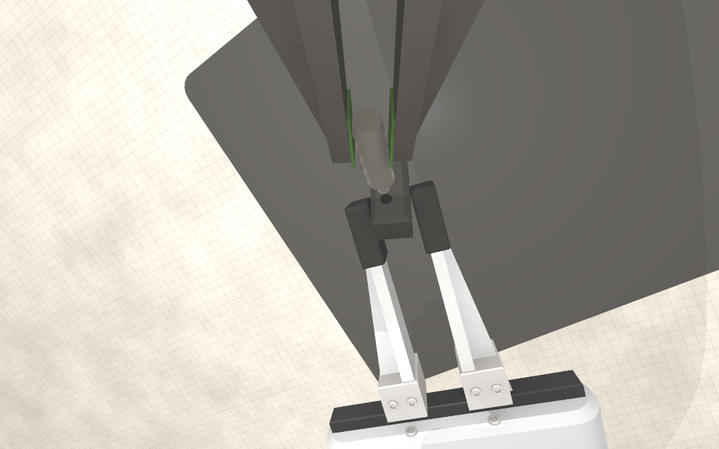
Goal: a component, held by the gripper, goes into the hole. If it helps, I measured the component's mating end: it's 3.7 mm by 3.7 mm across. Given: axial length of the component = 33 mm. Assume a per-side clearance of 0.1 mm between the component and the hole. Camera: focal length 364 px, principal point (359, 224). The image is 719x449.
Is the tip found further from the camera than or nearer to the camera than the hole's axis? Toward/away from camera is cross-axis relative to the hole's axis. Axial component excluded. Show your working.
Tip at (383, 189), hole at (386, 199)
Gap along the axis ≈ 11.3 mm
Pushed straight in, it lands at (387, 205)
Its miss has a component of 6.4 px nearer to the camera
Scale that way ≈ 2.5 px/mm
Offset = 6.4 / 2.5 = 2.6 mm
Answer: Nearer
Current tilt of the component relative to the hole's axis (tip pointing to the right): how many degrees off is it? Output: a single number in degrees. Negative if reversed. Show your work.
Tip at (383, 189)
30 mm back along its center line: (368, 128)
If it were straight, that would be at (368, 128)
The difference has a component of 0.2 px to the left
At about 4.06 px/mm, that's 0.2 / 4.06 = 0.0 mm
Its back end leans asin(0.0 / 30) = 0° that way
Answer: 0
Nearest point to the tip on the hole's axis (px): (381, 182)
